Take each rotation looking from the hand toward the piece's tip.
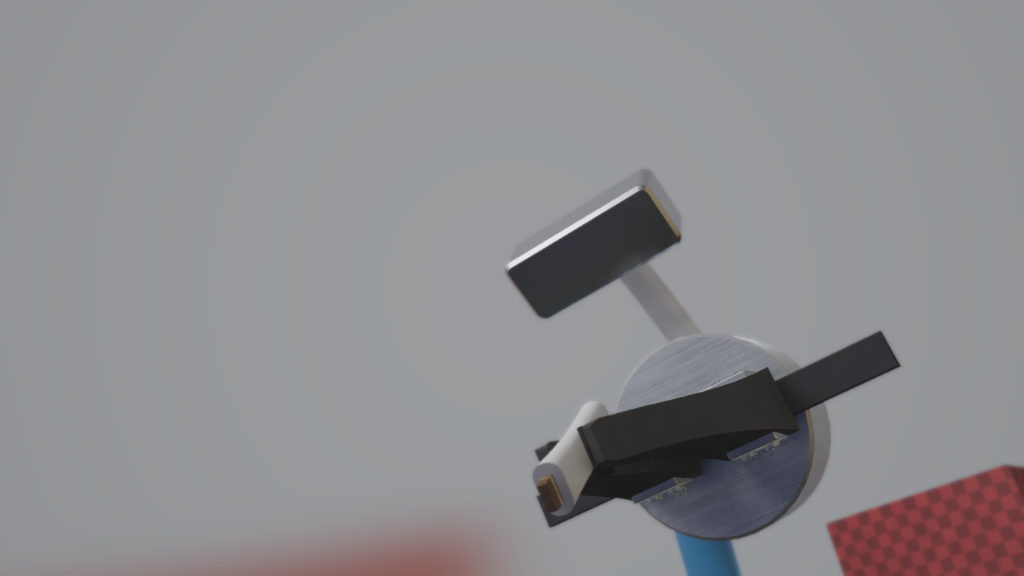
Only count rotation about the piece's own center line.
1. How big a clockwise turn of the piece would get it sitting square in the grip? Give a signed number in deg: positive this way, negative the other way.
8
